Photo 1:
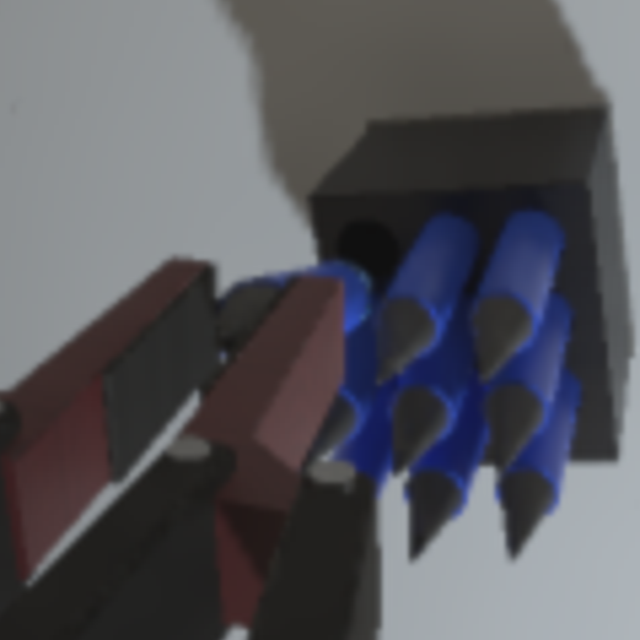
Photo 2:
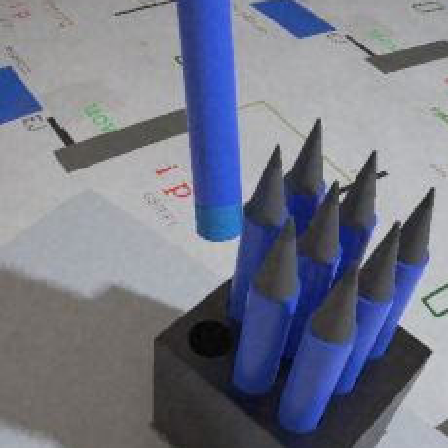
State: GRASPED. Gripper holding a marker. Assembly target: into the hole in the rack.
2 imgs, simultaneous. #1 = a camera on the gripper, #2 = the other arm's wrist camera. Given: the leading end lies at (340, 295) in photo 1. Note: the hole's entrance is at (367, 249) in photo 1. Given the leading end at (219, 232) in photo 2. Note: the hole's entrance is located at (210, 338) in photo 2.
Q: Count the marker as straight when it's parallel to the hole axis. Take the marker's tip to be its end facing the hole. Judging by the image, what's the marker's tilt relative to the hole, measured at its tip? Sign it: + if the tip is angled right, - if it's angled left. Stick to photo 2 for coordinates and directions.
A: 9°
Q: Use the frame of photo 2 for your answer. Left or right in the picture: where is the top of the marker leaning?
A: Left
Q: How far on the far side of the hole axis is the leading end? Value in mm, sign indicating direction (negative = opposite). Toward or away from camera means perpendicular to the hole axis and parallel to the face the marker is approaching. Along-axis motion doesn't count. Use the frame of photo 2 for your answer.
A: 8
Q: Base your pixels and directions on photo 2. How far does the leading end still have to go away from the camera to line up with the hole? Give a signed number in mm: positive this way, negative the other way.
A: -8
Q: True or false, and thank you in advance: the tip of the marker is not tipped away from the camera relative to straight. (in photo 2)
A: True
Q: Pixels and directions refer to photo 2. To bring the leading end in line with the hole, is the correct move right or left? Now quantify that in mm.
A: right, 1 mm
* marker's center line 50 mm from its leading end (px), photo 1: (301, 310)
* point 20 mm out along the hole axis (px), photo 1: (347, 279)
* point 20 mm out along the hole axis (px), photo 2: (215, 304)
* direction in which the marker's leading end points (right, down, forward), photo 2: [0.10, 0.84, 0.54]
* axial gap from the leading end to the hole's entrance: 45 mm
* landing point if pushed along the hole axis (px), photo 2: (209, 319)
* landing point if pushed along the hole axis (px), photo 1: (387, 225)
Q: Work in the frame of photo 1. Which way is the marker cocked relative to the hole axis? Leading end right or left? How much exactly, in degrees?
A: left, 8 deg
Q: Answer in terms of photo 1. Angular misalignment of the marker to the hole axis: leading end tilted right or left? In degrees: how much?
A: left, 8 deg
